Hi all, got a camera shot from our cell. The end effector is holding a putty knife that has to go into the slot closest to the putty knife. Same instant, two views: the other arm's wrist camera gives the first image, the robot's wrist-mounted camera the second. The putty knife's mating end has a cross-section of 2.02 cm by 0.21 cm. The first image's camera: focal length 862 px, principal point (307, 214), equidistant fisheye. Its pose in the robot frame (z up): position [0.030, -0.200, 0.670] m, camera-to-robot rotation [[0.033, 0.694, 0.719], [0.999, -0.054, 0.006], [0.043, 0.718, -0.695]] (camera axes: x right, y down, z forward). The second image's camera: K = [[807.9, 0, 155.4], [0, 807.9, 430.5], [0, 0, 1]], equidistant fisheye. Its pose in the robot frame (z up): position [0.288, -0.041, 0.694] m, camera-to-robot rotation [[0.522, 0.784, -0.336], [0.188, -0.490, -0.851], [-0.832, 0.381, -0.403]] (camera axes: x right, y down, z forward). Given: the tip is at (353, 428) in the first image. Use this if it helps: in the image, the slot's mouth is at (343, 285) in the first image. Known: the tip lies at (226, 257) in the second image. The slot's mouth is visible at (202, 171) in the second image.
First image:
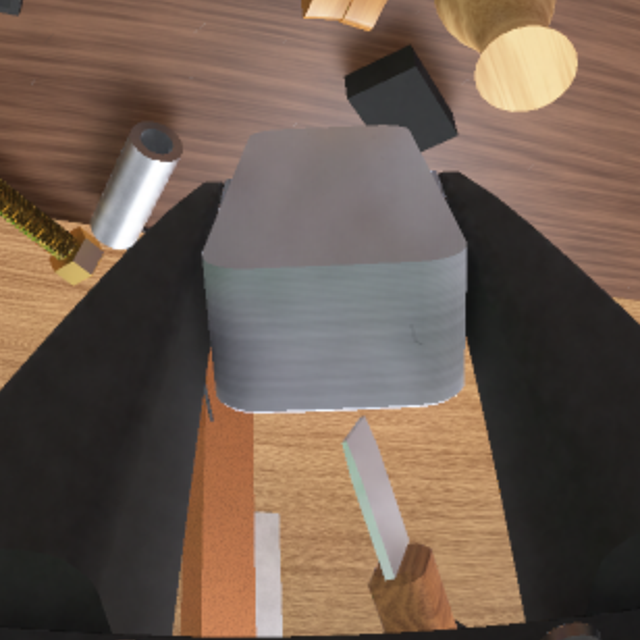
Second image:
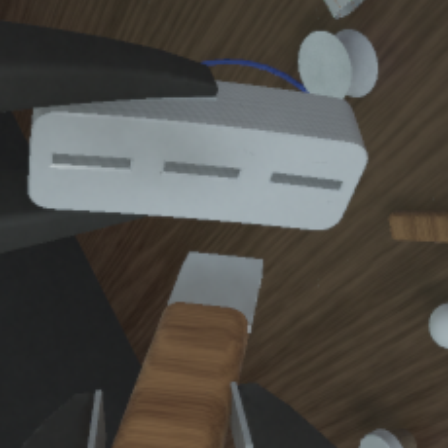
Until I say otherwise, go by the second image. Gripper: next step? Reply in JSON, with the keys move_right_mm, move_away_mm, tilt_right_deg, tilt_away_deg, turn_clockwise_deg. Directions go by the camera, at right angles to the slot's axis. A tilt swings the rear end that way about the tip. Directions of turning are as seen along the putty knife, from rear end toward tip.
{"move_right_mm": -3.5, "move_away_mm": 0.2, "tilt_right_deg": 12, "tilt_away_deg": 21, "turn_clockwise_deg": 11}

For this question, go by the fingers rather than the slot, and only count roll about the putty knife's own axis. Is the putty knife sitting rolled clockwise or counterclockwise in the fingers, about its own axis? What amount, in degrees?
Clockwise, 2 degrees

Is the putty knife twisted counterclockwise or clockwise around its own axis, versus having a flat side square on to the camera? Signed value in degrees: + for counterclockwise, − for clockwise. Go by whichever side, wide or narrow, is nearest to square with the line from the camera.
12

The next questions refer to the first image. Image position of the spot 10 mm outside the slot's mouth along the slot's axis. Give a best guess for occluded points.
(344, 332)

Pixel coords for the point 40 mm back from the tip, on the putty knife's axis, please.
(408, 589)

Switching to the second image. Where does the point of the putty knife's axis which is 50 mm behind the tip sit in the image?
(192, 370)

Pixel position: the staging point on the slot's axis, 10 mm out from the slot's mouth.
(205, 195)

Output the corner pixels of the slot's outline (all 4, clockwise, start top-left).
(165, 163), (241, 170), (237, 180), (163, 173)

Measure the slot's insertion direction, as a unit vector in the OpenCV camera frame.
[-0.05, -0.87, 0.49]

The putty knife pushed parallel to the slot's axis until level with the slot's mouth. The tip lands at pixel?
(214, 169)

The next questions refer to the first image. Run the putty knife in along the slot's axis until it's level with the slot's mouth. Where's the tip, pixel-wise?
(348, 279)
